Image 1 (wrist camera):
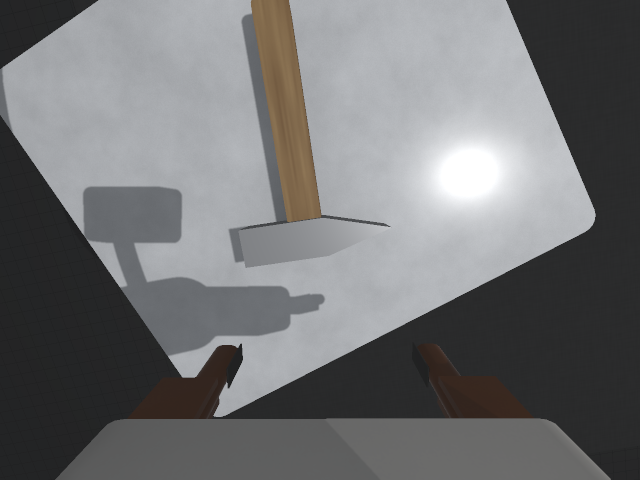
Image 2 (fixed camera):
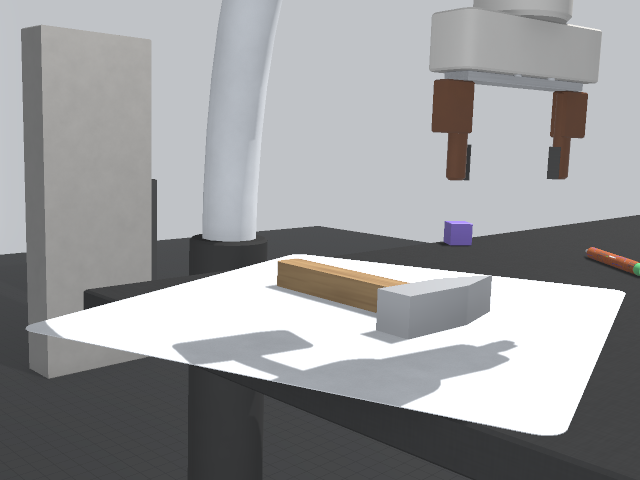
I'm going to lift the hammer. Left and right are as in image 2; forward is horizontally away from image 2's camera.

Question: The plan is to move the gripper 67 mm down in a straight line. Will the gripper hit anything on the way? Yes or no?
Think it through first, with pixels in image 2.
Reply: Path of the gripper's tip: (510, 179) to (503, 273)
Height above the table: 113 mm to 47 mm
Nothing is in the way.
Answer: No
